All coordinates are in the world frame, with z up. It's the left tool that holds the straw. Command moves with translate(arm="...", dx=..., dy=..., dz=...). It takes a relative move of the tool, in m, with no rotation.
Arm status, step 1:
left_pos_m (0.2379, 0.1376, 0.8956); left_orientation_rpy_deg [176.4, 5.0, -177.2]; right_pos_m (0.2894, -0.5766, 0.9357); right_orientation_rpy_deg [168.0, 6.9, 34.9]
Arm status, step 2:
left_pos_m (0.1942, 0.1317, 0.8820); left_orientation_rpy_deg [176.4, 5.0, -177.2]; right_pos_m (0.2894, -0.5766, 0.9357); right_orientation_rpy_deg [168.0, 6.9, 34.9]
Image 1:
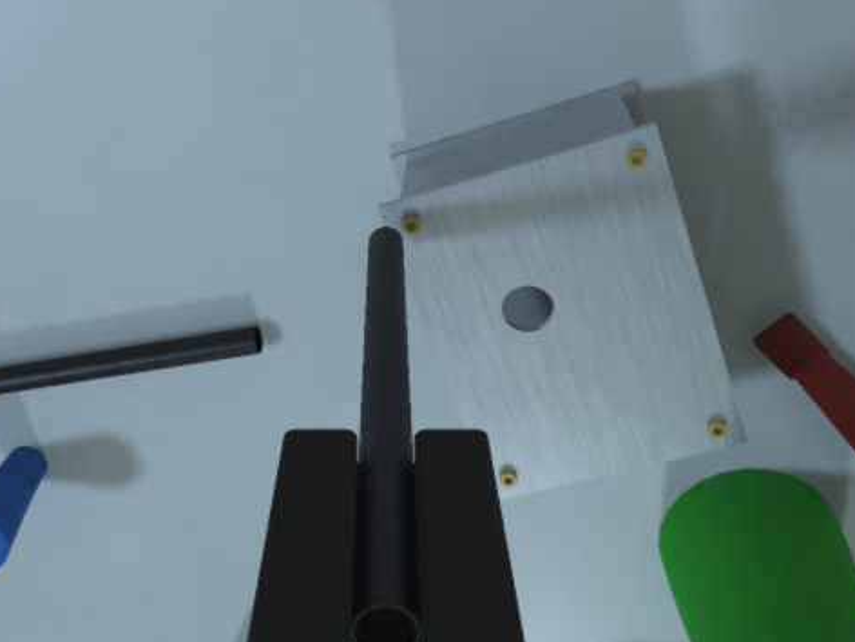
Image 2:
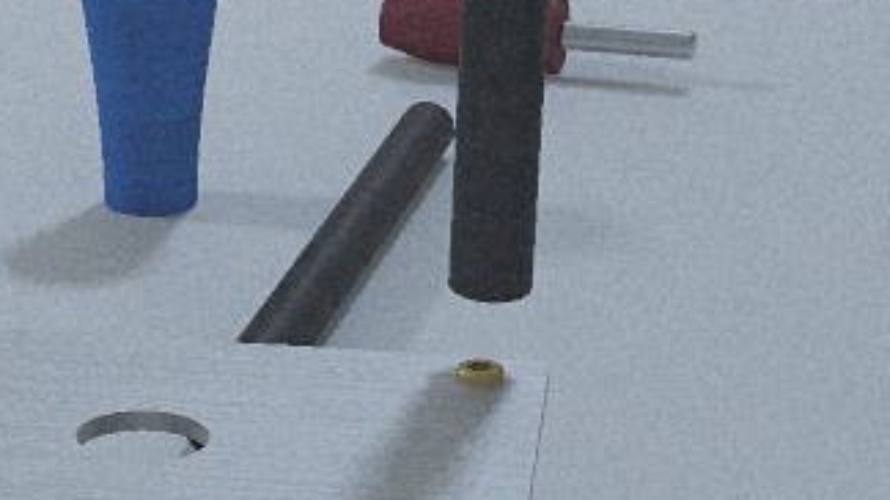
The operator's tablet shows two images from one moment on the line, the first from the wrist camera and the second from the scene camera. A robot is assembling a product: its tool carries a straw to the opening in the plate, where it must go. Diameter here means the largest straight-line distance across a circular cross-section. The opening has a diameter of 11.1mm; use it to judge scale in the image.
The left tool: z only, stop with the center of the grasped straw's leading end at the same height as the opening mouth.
translate(arm="left", dx=0.0000, dy=0.0000, dz=-0.0068)
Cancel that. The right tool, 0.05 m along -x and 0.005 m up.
translate(arm="right", dx=-0.0500, dy=0.0000, dz=0.0050)
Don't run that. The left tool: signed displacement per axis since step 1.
(-0.0437, -0.0059, -0.0136)
